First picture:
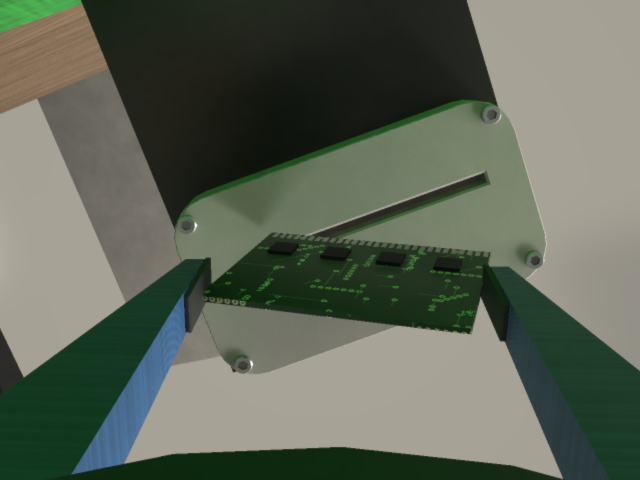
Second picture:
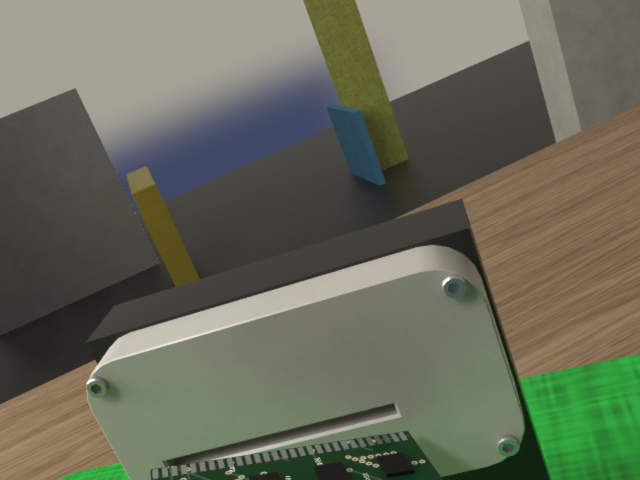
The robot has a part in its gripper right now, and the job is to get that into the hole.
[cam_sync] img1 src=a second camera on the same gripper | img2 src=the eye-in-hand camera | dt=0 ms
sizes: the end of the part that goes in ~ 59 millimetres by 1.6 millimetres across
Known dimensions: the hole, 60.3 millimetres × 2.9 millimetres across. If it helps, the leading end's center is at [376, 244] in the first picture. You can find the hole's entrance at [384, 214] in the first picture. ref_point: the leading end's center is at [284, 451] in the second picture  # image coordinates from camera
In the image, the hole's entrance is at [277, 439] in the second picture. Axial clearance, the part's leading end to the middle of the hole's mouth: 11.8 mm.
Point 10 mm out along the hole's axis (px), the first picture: [389, 221]
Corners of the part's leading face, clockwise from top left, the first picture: [275, 232], [486, 251], [486, 257], [275, 237]
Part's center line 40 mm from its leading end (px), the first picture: [336, 302]
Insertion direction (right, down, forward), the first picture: [-0.06, -0.21, 0.98]
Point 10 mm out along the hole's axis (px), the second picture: [271, 466]
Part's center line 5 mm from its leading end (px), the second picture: [289, 463]
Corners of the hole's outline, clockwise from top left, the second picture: [165, 462], [394, 405], [397, 415], [170, 471]
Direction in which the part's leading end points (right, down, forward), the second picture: [-0.25, -0.26, 0.93]
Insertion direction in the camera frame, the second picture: [0.10, -0.38, 0.92]
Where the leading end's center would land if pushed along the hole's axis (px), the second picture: [291, 420]
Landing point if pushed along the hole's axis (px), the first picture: [371, 235]
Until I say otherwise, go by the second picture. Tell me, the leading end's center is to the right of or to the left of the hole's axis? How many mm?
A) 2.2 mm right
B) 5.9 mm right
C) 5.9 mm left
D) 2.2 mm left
A
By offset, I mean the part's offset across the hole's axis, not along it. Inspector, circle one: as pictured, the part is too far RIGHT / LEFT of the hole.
Right
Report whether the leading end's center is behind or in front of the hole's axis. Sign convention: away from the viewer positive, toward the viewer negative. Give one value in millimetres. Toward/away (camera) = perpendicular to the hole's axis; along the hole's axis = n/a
-6.6
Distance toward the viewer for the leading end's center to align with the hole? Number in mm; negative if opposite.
-6.6
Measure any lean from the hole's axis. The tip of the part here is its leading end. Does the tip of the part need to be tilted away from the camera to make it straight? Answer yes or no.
no
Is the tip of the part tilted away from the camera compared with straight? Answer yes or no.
yes
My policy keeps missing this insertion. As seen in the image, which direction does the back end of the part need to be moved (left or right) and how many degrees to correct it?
Left, 18 degrees
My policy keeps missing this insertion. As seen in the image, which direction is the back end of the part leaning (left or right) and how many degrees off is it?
Right, 18 degrees
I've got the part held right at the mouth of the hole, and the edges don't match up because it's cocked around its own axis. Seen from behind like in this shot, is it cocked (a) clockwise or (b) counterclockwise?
a
